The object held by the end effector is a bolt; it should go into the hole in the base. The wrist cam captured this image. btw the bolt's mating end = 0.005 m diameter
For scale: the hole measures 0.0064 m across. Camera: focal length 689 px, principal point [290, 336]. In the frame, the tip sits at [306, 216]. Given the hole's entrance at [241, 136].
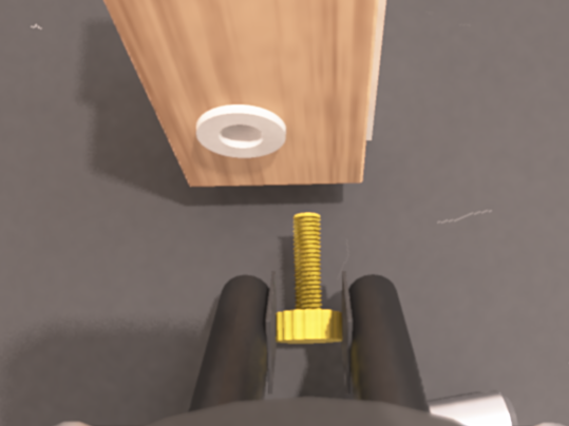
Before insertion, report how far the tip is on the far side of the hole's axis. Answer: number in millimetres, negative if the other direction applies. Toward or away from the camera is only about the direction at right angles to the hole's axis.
17.2

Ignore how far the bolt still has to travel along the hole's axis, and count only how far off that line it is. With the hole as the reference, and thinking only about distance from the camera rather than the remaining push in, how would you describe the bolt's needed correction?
Closer to the camera

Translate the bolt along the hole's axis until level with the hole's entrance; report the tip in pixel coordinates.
[306, 185]

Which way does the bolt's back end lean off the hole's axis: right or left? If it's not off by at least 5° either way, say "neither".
neither

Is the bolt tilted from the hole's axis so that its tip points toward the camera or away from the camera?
toward

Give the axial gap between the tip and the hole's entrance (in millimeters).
5.9 mm

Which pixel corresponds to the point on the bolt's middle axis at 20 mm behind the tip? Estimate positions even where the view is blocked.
[308, 328]

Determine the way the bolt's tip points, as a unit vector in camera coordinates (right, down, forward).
[-0.02, -1.00, 0.07]

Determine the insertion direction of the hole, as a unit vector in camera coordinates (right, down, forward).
[0.01, -0.97, 0.23]
